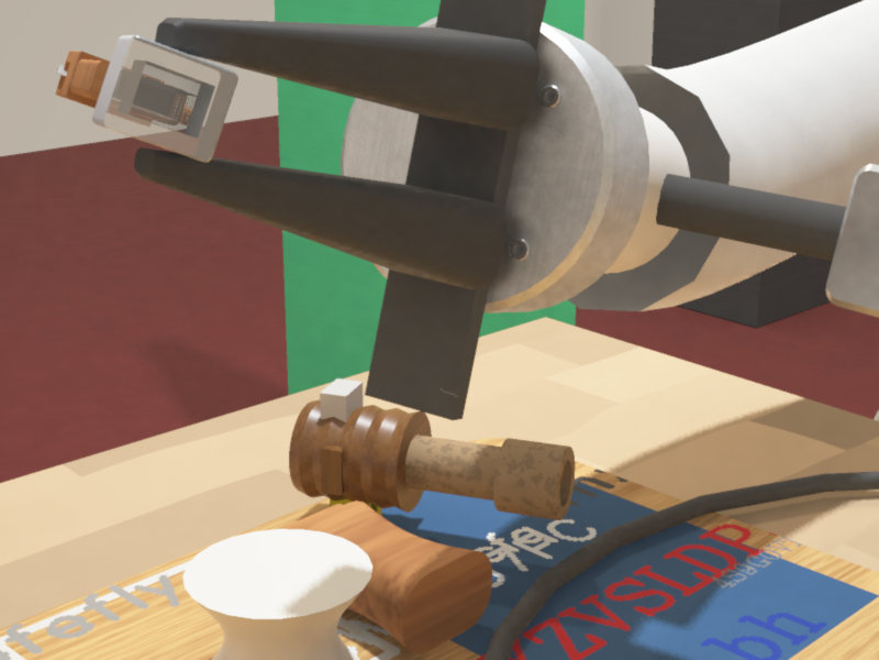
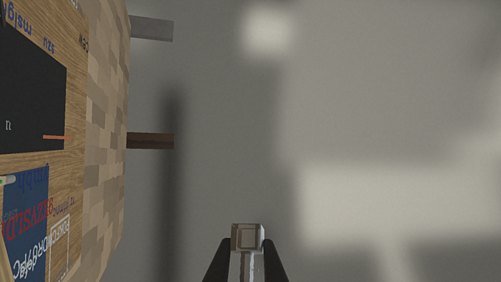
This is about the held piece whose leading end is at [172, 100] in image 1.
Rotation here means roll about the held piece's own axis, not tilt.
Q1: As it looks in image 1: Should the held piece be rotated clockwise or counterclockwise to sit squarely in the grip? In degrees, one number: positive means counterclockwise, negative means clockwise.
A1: 9
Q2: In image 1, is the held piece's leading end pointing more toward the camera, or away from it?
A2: Toward
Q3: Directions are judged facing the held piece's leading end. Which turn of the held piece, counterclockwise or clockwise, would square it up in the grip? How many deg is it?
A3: Counterclockwise, 9 deg
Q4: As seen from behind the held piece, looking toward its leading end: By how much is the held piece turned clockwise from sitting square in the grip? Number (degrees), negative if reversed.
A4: -9
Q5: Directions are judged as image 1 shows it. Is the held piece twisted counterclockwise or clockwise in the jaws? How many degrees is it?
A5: Clockwise, 9 deg
